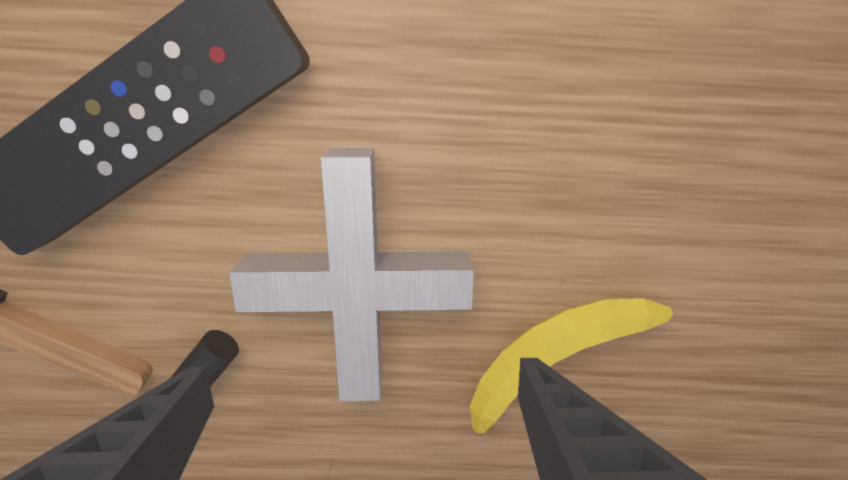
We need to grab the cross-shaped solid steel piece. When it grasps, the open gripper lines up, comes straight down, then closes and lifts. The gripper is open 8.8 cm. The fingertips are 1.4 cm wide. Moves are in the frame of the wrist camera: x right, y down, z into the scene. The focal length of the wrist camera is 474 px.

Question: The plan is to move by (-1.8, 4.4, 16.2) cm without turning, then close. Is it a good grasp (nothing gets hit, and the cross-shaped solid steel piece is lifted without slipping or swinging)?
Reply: No
